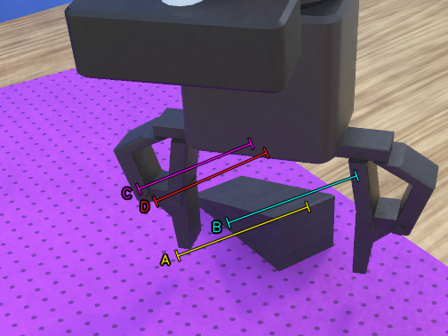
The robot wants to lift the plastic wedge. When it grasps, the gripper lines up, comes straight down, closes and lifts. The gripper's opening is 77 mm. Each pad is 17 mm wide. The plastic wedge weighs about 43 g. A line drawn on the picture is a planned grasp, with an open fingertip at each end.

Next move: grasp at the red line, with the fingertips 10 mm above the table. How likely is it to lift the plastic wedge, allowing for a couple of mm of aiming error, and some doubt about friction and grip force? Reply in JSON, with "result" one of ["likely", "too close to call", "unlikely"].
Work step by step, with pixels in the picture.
Open fingertips: (155, 201) and (266, 152)
Way in: clear.
Between the pads: nothing. They close 4 mm short of it.
Answer: {"result": "unlikely"}
